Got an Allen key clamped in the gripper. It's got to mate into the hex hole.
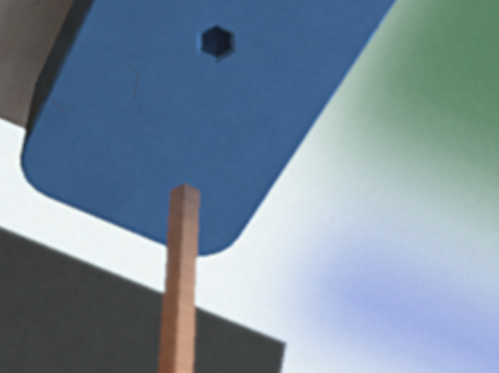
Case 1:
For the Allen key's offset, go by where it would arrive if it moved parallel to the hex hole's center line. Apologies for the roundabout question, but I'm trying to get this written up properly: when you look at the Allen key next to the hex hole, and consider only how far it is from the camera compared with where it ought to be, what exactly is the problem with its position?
It's too far from the camera
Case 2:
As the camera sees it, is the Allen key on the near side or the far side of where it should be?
the far side
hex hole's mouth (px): (215, 43)
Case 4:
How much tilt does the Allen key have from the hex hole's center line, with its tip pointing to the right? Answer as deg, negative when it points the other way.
-0.9
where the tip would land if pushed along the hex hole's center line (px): (195, 57)
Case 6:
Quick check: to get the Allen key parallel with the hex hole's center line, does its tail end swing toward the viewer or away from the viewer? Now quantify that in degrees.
away, 1.9°
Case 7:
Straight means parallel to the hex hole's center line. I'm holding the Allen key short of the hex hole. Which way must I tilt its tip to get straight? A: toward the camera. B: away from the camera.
A
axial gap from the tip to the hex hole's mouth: 0.0264 m
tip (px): (184, 196)
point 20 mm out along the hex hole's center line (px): (209, 146)
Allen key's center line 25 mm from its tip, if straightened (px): (171, 364)
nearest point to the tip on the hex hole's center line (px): (206, 182)
